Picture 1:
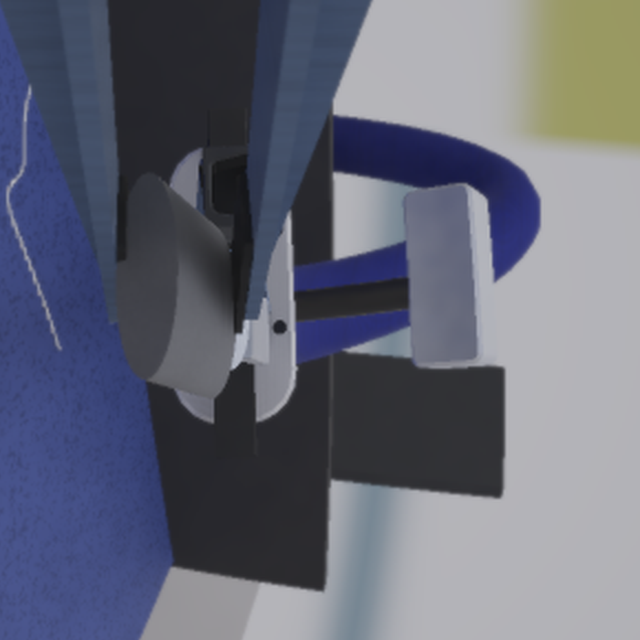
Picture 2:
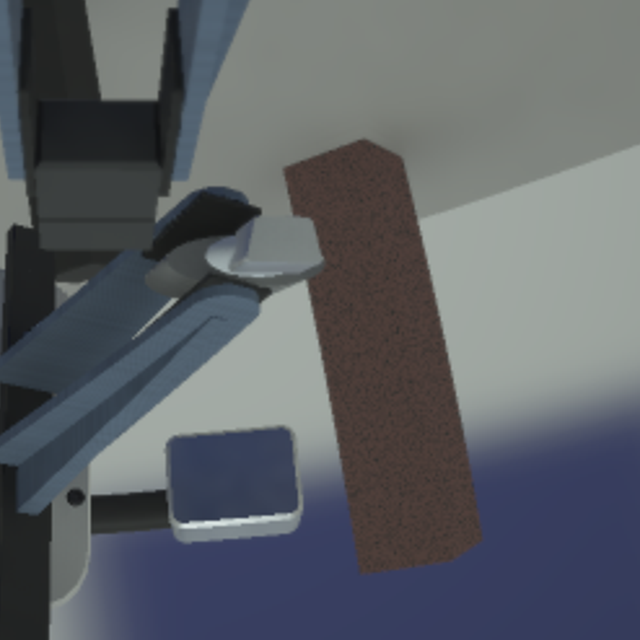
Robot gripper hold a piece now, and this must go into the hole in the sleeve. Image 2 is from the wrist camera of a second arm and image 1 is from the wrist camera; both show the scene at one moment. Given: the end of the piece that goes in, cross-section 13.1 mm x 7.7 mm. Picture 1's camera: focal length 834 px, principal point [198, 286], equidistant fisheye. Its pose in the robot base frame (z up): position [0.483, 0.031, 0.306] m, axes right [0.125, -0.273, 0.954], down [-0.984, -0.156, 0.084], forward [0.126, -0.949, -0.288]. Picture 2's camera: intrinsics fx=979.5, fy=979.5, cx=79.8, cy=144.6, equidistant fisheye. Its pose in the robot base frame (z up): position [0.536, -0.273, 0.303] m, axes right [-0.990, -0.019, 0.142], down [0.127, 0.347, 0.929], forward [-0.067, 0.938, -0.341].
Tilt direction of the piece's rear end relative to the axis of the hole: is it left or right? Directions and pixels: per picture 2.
Left
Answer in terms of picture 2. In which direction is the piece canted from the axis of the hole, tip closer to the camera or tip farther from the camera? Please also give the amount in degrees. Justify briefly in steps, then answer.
Tip at [284, 239]
30 mm back along its center line: [238, 267]
If it were straight, that would be at [254, 315]
The difference has a component of 40.3 px farther from the camera
At about 4.77 px/mm, that's 40.3 / 4.77 = 8.4 mm
Its rear end leans asin(8.4 / 30) = 16° that way, so its tip points closer to the camera
Answer: Closer, 16°
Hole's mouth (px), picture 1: [231, 185]
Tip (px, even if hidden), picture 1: [250, 333]
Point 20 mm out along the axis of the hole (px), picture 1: [231, 155]
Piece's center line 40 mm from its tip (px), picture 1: [170, 286]
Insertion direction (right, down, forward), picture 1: [0.04, 0.15, 0.99]
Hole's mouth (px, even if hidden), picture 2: [95, 217]
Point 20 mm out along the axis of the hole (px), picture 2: [94, 274]
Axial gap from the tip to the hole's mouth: 2.3 mm
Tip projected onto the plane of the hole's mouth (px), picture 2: [286, 232]
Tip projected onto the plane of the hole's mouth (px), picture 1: [250, 334]
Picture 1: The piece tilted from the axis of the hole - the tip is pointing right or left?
Right
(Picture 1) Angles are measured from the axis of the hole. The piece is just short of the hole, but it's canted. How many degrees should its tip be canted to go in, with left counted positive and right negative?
+18°
